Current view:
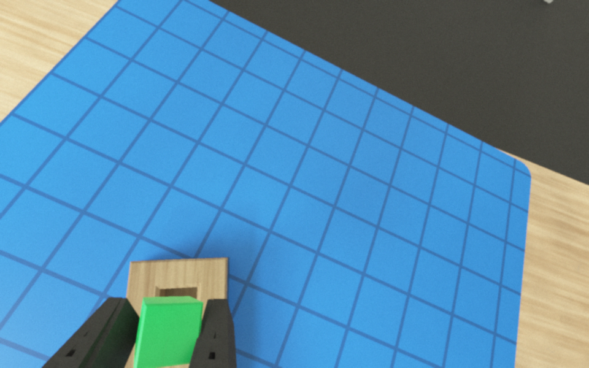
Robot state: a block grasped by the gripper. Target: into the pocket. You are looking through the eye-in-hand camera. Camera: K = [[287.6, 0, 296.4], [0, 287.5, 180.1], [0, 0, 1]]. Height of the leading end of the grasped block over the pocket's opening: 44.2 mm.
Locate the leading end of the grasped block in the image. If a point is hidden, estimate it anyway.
(163, 320)

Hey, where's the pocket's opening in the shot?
(177, 307)

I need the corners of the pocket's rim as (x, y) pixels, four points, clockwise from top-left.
(159, 289), (197, 286), (195, 325), (155, 329)

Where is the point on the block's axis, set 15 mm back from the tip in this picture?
(167, 326)

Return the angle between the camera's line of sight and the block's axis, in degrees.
9

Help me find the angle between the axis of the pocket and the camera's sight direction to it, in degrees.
10

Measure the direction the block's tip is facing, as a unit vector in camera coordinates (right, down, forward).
[-0.46, 0.28, 0.84]

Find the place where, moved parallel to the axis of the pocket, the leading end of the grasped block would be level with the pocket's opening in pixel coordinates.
(182, 306)

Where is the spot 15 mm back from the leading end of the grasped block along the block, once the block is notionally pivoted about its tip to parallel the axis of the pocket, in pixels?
(153, 327)

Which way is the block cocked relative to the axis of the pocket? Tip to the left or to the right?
left

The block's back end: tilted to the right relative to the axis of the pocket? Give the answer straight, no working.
yes

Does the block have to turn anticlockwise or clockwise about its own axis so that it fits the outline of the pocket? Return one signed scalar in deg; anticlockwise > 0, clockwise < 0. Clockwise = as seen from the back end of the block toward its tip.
4

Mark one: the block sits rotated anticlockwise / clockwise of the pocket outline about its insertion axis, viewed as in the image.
clockwise
